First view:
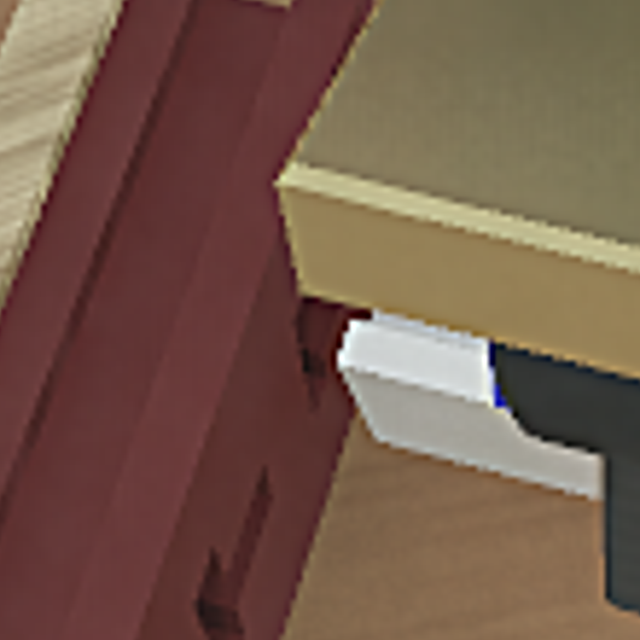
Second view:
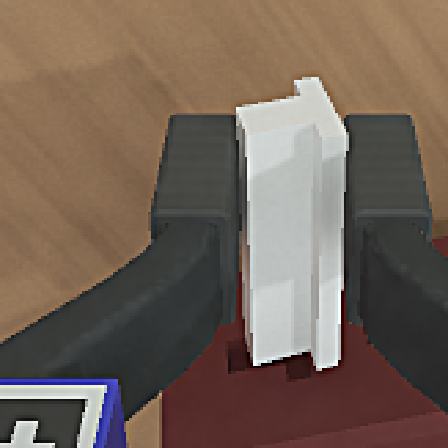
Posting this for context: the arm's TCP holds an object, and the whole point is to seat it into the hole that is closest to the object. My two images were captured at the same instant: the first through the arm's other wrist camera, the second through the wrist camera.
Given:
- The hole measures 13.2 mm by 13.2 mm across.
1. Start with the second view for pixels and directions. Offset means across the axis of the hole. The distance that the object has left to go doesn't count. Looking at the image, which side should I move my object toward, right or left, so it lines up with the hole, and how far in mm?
Left, 3.5 mm
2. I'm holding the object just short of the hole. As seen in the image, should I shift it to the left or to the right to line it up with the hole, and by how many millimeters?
To the left, 3.5 mm
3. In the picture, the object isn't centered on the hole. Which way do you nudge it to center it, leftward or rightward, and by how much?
Leftward, 3.5 mm
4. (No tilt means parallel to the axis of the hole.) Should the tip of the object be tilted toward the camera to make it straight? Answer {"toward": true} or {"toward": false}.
{"toward": true}
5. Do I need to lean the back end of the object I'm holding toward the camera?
No.
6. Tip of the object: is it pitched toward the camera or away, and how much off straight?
Away, 5.8°
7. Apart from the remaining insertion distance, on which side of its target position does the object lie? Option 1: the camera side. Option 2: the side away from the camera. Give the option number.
1
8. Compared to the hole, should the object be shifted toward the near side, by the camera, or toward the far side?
Toward the far side, 3.8 mm.
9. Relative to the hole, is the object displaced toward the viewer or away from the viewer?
Toward the viewer
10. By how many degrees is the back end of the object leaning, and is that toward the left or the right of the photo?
4.3°, toward the right.
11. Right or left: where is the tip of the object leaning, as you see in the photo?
left
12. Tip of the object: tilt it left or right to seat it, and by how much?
Right by 4.3°
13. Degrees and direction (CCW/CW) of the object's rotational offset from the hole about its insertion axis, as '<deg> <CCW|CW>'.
8.6 CCW
